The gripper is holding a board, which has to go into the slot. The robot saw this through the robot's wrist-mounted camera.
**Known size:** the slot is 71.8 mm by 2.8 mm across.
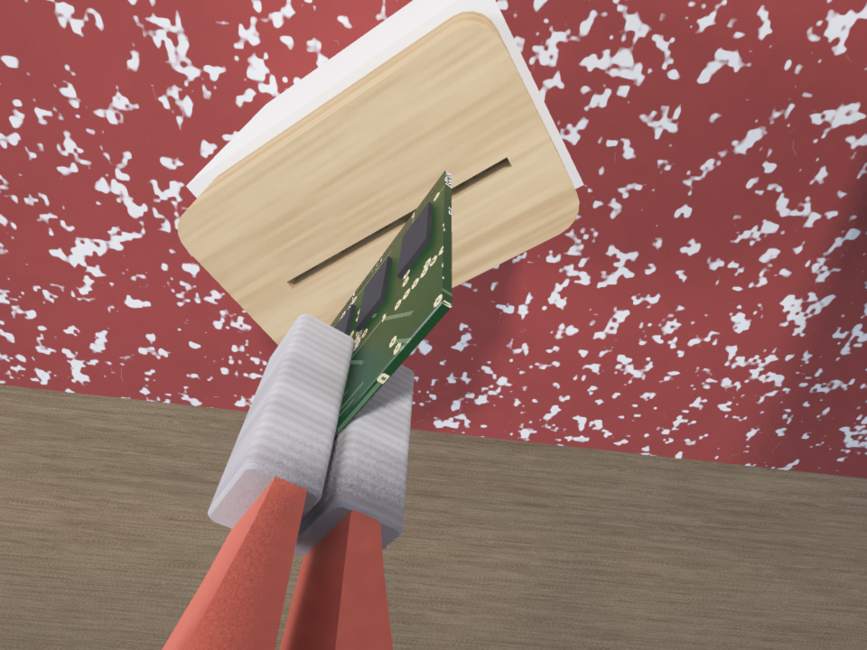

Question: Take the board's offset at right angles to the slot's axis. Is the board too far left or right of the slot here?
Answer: left

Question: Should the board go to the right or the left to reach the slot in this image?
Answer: The right

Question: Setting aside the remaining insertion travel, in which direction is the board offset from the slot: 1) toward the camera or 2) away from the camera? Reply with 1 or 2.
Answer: 2

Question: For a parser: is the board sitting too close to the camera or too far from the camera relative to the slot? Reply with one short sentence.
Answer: It is too far from the camera.

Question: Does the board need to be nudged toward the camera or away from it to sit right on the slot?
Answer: Toward it

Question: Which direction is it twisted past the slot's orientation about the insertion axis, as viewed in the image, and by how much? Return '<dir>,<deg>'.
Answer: counterclockwise,23
